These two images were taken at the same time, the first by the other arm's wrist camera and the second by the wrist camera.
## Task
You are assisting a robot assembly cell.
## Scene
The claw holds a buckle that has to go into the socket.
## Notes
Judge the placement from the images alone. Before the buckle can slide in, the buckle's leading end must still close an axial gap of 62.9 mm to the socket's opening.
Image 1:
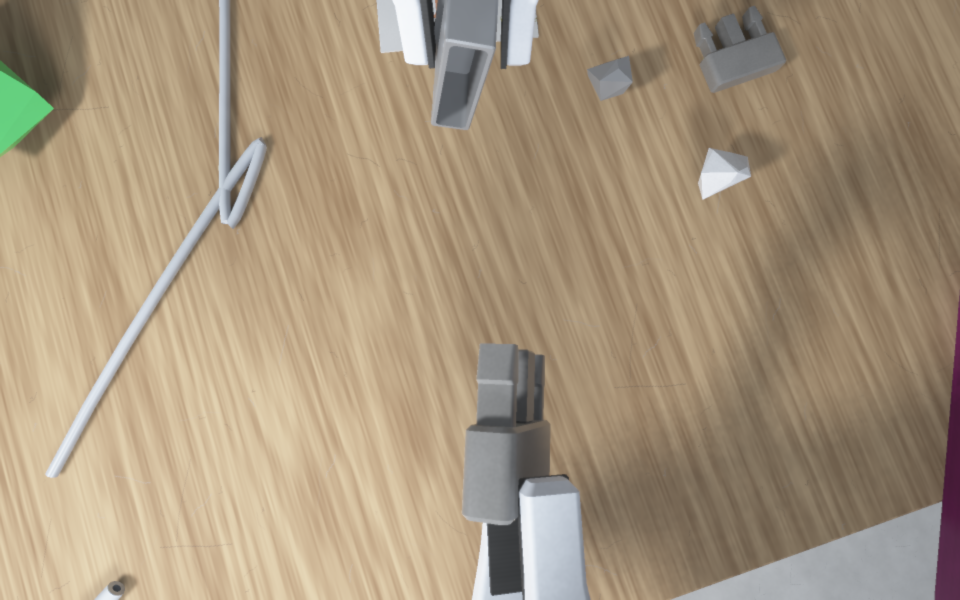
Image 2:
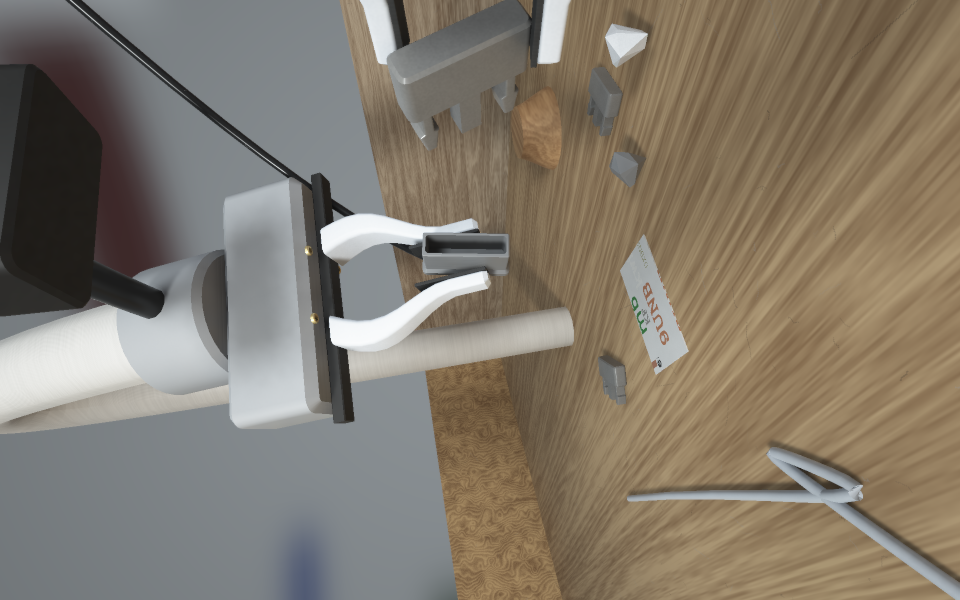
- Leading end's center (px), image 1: [515, 350]
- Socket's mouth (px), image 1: [458, 92]
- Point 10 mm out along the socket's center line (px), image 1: [456, 130]
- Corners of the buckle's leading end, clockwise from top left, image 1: [478, 343], [514, 343], [545, 355], [516, 355]
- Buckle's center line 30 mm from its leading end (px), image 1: [511, 482]
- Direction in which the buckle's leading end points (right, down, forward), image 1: [0.04, -0.98, 0.18]
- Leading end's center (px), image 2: [466, 120]
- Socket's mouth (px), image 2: [465, 244]
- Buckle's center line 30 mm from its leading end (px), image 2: [460, 50]
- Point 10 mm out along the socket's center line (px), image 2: [465, 235]
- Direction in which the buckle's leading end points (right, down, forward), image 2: [0.02, 0.26, 0.96]
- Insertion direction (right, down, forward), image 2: [-0.02, 0.26, 0.97]
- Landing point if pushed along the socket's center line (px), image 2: [466, 206]
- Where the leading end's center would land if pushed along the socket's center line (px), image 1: [527, 103]

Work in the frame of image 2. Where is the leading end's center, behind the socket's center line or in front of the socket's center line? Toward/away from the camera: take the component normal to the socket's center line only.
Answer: Behind

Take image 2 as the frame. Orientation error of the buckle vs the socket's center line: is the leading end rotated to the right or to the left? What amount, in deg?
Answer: Right, 2 degrees

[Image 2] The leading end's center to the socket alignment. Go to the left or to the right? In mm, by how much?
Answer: Left, 0.5 mm

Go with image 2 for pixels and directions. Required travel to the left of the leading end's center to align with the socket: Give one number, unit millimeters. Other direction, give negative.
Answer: 0.5

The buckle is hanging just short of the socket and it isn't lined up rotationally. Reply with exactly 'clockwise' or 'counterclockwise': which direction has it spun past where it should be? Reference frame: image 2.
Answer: counterclockwise

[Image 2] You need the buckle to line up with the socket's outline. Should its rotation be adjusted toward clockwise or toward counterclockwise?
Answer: It should be adjusted toward clockwise.

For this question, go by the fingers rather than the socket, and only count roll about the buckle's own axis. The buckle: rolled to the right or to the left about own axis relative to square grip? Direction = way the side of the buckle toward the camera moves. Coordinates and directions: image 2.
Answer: Right

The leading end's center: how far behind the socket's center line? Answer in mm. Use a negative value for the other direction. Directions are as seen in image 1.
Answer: 3.1

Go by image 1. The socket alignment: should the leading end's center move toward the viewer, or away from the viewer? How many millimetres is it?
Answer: Toward, 3.1 mm
